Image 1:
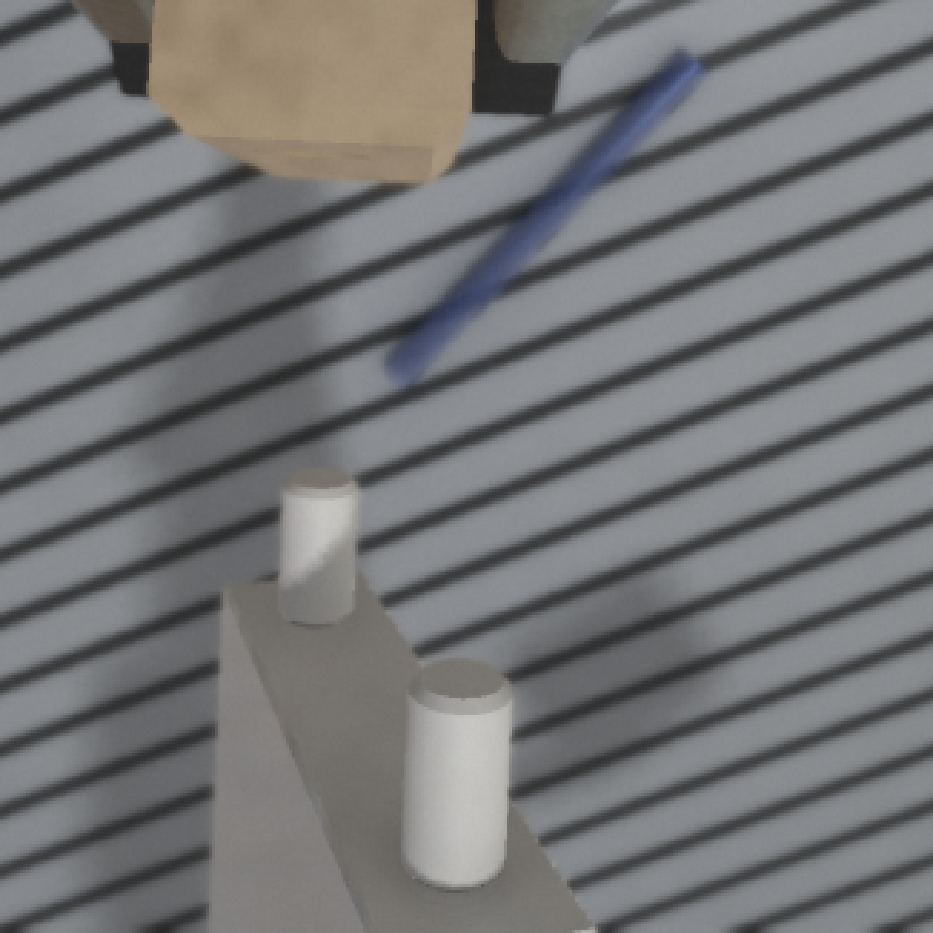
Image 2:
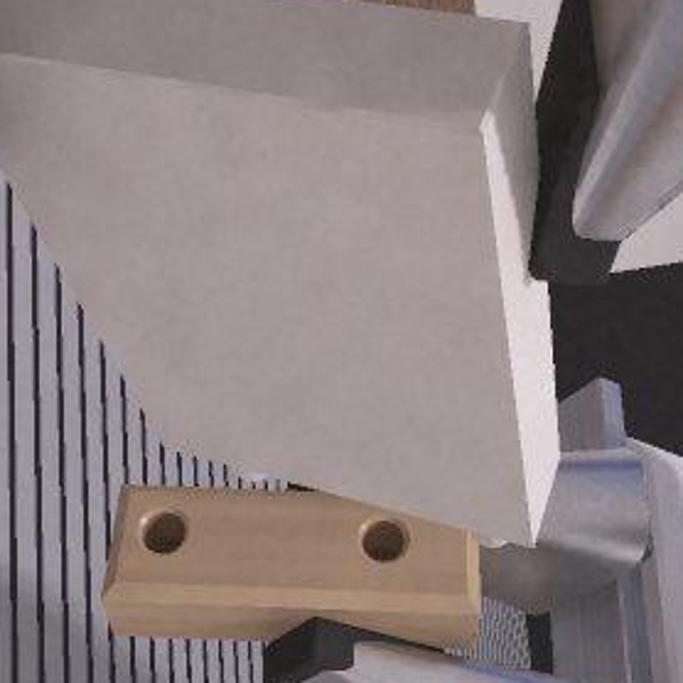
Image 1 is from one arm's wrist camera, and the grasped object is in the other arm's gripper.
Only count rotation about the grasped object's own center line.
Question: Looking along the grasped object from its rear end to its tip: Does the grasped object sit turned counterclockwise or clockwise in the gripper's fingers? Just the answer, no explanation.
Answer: Clockwise
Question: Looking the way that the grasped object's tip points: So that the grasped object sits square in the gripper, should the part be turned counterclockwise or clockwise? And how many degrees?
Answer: Counterclockwise, 18°
